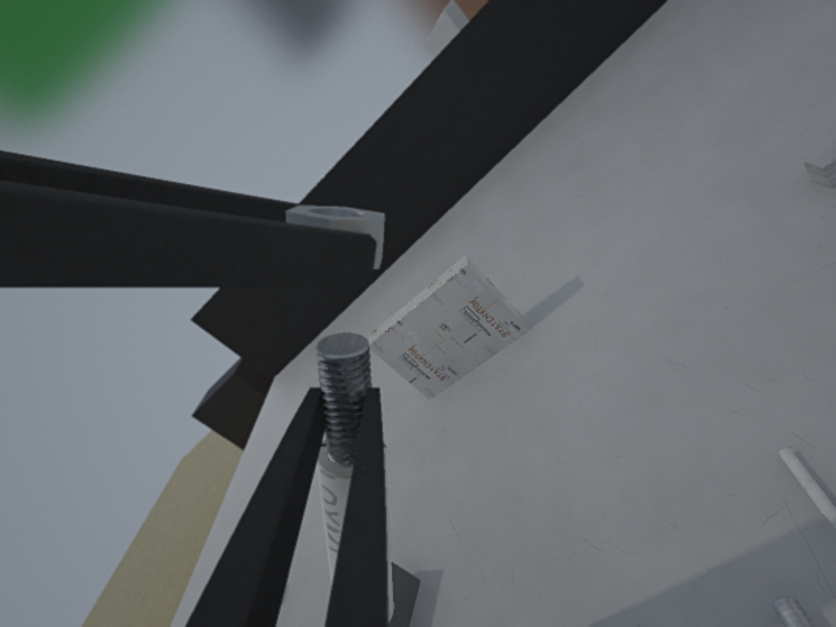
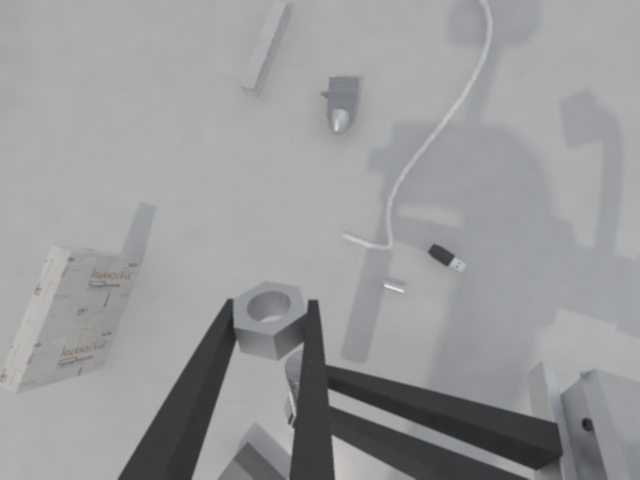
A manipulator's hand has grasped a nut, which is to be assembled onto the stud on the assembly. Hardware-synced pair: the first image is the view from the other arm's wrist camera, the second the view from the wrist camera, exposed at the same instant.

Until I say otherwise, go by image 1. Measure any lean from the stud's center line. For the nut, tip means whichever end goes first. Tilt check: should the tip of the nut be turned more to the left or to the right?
right

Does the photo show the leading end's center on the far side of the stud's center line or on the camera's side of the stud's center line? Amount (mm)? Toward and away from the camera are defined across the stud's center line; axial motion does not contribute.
11 mm to the far side

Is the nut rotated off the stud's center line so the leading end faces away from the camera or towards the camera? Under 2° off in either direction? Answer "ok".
towards

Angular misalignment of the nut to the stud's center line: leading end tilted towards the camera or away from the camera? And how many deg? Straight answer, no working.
3° towards
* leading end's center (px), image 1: (336, 259)
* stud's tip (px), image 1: (342, 343)
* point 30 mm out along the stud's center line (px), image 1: (334, 242)
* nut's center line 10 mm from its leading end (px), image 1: (338, 225)
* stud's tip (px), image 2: (302, 365)
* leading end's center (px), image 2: (273, 330)
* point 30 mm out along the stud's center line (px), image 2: (299, 321)
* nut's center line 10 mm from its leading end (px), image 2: (270, 312)
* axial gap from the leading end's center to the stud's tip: 22 mm
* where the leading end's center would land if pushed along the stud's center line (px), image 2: (278, 361)
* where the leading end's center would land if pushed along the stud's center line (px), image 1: (342, 327)

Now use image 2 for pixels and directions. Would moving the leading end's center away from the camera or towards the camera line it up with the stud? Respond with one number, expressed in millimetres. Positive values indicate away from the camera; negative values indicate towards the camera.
-4

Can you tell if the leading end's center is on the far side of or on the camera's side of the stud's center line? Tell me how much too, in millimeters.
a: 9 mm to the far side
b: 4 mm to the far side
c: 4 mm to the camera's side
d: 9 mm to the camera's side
b
